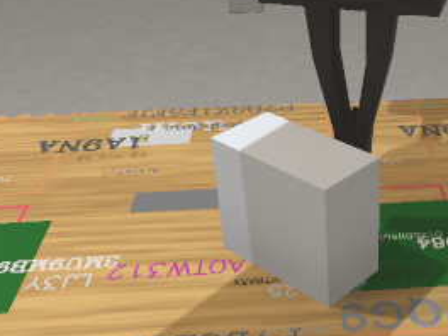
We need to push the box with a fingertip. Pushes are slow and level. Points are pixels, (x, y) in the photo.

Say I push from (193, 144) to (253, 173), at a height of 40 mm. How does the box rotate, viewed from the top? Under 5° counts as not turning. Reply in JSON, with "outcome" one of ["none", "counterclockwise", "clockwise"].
{"outcome": "none"}
